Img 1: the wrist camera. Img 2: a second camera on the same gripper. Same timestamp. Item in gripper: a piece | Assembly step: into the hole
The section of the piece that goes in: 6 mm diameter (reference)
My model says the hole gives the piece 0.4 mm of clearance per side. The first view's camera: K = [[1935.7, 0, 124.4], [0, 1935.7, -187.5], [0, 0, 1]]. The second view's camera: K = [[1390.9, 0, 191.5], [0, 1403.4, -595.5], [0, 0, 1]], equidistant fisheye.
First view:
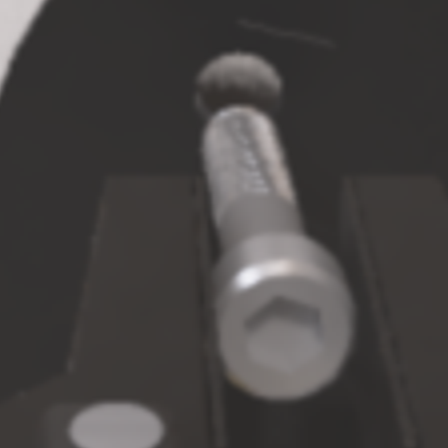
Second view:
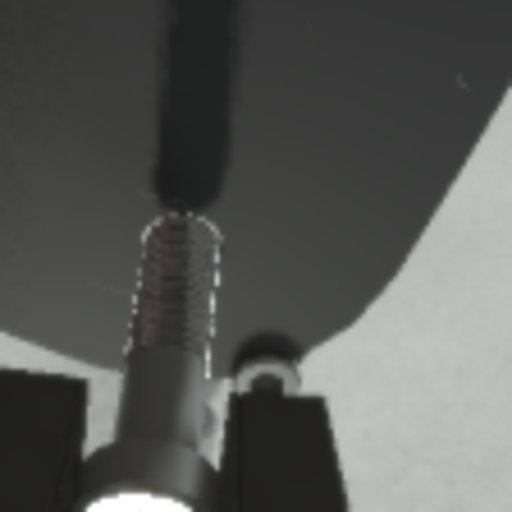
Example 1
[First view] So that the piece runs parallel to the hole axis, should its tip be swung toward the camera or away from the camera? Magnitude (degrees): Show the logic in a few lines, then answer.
If it were straight, the piece would be seen about 25° from end-on
It's seen about 22° from end-on
Its tail end leans 25 - 22 = 3° toward the camera, so its tip points away from the camera
Final answer: 3° toward

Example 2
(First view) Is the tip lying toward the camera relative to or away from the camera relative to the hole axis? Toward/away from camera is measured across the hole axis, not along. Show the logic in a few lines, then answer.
The first view: tip at [240, 141], hole at [238, 95]
The second view: tip at [182, 241], hole at [181, 247]
Let g be the gap along the axis, d the offset away from the first view's camera, and s the offset to the right in the first view
s ≈ 0.0 mm
In the first view it looks 3.6 mm out along the axis: 0.41 g + 0.91 d = 3.6
In the second view it looks -0.5 mm out along the axis: 0.56 g - 0.83 d - 0.03 s = -0.5
Solving: g = 3.0 mm, d = 2.6 mm
Final answer: away

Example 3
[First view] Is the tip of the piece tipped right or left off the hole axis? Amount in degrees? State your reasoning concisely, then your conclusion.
Tip at [240, 141]
30 mm back along its center line: [280, 316]
If it were straight, that would be at [245, 346]
The difference has a component of 35.2 px right
At about 15.82 px/mm, that's 35.2 / 15.82 = 2.2 mm
Its tail end leans asin(2.2 / 30) = 4° that way, so its tip points left
Final answer: 4° left
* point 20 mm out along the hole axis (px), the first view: [241, 213]
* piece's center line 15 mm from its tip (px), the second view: [166, 361]
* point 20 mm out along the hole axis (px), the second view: [182, 396]
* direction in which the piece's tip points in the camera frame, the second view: [0.07, -0.06, 1.00]
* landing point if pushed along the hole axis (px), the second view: [182, 222]
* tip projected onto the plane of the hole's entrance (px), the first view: [239, 125]
